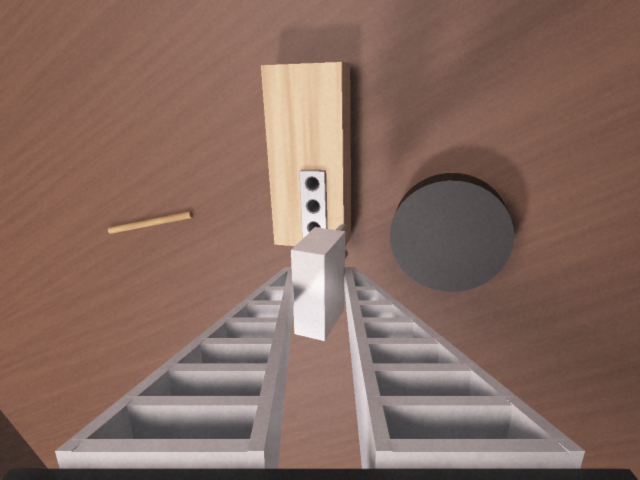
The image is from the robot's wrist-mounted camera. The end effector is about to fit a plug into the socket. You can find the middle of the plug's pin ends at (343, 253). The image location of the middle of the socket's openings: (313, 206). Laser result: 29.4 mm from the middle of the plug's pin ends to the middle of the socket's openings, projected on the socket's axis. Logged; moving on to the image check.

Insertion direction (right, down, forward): [0.27, -0.36, 0.89]
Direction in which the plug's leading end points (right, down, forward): [0.37, -0.38, 0.85]
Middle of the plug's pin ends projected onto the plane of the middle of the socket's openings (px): (355, 231)
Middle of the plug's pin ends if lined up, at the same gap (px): (294, 225)

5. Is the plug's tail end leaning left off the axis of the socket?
Yes

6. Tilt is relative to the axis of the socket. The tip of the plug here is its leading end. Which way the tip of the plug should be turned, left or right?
It should be turned to the left.

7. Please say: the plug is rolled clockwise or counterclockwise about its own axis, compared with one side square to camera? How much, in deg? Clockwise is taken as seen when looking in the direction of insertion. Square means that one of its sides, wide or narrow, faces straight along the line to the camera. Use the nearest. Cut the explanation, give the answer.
Counterclockwise, 33 deg

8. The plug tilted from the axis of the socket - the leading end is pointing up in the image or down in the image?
Up

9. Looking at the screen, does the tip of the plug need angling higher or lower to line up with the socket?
Lower

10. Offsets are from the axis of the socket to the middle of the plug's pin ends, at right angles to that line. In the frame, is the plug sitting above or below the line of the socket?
Below

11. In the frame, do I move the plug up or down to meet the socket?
up
